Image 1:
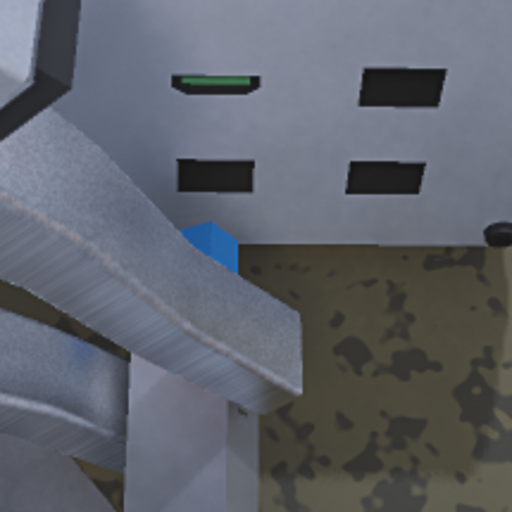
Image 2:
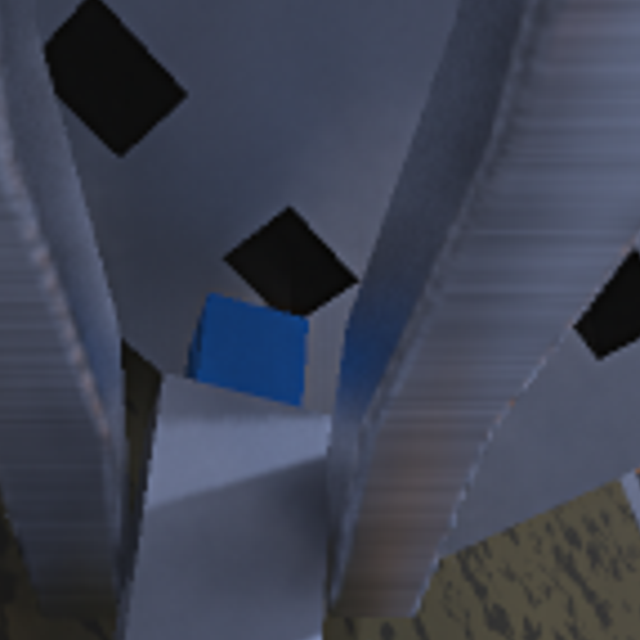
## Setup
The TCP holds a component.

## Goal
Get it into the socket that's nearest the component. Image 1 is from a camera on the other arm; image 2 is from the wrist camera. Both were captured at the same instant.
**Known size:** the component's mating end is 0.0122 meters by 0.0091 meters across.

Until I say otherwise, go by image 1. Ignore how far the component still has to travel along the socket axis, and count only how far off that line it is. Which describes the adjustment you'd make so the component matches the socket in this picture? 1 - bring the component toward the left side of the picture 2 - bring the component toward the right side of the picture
2

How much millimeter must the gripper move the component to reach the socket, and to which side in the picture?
3 mm to the right

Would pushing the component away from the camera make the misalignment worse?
Yes

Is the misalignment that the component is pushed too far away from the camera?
Yes

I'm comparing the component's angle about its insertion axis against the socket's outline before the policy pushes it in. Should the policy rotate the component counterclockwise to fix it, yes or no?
No.

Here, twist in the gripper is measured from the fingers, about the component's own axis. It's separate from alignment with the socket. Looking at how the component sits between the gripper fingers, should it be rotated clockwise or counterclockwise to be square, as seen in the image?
Counterclockwise

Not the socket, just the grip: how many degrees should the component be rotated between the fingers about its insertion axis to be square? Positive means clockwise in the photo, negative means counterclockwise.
-14°

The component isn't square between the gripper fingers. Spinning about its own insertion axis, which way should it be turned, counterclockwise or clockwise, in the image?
counterclockwise

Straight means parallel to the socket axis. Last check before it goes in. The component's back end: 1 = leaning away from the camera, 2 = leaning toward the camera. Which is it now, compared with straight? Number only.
1

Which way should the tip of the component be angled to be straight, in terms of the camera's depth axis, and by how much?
Away from the camera, 4°
